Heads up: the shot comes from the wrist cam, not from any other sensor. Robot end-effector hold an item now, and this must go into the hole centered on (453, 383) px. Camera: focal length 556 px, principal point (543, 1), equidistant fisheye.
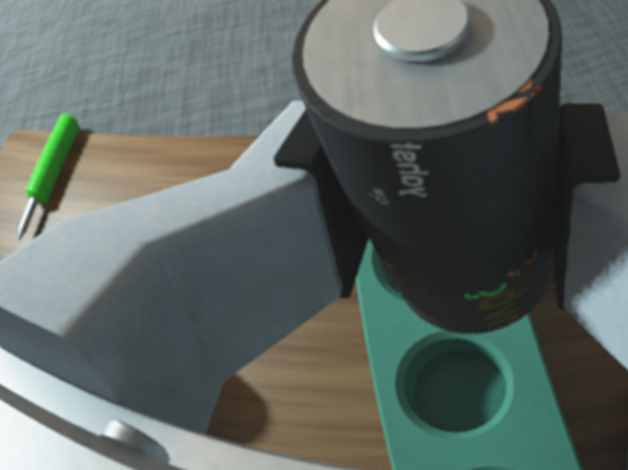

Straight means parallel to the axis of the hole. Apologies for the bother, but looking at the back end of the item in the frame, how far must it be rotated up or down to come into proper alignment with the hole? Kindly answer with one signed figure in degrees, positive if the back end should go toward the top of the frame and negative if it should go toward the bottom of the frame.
-3°

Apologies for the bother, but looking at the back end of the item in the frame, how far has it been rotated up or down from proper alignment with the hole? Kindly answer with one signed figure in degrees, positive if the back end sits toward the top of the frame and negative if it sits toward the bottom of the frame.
+3°

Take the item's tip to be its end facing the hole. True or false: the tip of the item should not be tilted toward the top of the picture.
False

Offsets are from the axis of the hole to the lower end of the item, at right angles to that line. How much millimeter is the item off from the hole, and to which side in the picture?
10 mm to the right

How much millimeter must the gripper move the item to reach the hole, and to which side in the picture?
10 mm to the left

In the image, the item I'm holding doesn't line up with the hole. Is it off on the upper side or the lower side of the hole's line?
upper
